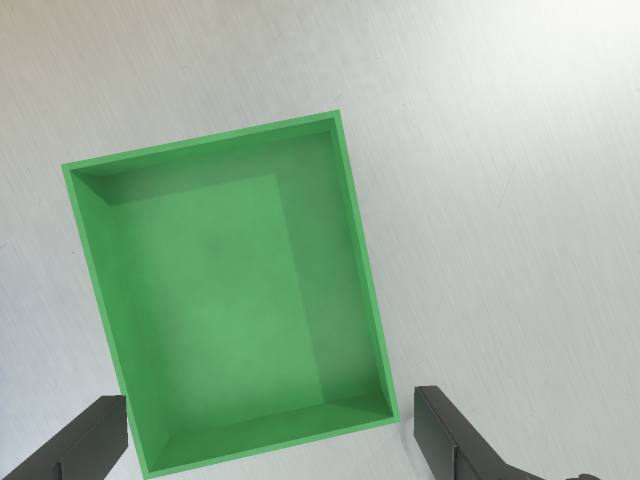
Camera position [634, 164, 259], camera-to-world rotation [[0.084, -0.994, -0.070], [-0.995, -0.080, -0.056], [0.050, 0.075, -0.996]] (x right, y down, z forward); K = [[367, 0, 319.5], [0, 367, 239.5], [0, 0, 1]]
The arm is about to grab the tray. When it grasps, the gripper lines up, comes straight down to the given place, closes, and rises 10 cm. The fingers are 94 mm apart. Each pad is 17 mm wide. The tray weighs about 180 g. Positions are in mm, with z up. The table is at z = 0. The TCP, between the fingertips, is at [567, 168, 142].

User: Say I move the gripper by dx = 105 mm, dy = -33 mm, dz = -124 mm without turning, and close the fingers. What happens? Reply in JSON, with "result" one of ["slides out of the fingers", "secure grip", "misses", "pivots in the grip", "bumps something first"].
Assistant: {"result": "secure grip"}

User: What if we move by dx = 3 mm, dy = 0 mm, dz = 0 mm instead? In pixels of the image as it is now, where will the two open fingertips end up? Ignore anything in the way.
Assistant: [127, 412] and [414, 402]

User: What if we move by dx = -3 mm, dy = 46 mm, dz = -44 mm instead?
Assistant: [67, 365] and [283, 359]

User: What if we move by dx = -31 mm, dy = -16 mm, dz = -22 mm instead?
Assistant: [191, 468] and [427, 458]

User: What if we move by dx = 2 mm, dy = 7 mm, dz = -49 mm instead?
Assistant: [162, 354] and [366, 349]
